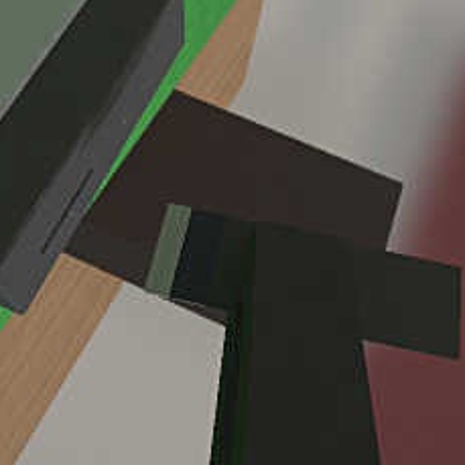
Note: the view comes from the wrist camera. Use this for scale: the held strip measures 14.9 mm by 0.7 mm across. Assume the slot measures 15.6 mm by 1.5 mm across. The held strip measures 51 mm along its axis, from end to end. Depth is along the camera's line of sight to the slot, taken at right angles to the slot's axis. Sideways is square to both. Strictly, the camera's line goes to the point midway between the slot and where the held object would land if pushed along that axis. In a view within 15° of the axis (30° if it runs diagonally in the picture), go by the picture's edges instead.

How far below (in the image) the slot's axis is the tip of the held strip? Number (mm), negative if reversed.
-0.4
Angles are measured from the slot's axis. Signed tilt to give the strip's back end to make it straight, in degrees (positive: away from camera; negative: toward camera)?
-4.5°
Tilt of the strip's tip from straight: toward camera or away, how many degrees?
Toward, 4.5°
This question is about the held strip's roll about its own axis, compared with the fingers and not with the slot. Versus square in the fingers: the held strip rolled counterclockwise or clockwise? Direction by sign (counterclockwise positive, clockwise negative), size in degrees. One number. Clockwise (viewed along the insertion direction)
23.2
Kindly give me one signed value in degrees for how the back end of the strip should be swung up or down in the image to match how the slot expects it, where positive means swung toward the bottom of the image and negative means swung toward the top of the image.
+11.1°
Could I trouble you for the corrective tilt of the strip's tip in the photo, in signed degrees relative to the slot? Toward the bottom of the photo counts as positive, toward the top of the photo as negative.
-11.1°
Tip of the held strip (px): [156, 246]
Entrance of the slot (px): [68, 209]
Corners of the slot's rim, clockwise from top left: [92, 167], [93, 170], [43, 254], [41, 251]
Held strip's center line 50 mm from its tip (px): [454, 311]
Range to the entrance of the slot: 13.0 cm
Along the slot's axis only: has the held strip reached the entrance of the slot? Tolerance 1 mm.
No
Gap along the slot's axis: 16.2 mm
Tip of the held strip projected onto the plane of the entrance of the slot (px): [69, 207]
